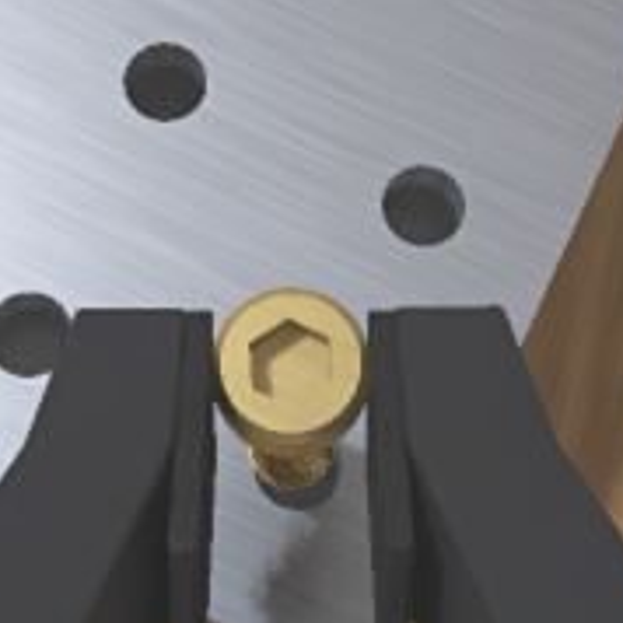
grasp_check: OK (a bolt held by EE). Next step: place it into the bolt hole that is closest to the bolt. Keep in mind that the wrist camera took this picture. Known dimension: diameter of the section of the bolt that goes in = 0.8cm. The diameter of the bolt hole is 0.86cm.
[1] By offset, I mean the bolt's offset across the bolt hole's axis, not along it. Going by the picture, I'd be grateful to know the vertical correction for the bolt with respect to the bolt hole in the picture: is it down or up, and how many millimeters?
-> Down, 1 mm

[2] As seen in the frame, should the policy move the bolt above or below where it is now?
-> Below

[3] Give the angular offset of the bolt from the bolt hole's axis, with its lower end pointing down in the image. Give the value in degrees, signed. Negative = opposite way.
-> +1.7

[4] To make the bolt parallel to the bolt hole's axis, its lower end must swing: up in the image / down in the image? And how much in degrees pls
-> 1.7° up

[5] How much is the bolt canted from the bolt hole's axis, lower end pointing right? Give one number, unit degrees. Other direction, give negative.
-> +3.0

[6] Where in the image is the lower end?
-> (291,449)

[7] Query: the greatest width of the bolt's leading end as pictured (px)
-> 81

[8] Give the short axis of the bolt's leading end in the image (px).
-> 80

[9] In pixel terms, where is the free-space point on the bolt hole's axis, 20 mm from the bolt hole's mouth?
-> (310,433)

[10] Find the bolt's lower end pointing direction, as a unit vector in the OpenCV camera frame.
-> [-0.03, 0.32, 0.95]

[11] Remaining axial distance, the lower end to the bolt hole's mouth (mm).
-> Hard to tell when looking along the axis: probably 0 to 12 mm. A look from the side would help.

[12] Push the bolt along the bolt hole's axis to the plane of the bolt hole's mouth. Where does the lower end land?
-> (288,458)

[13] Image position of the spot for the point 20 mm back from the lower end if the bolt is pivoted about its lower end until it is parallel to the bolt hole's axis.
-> (303,414)
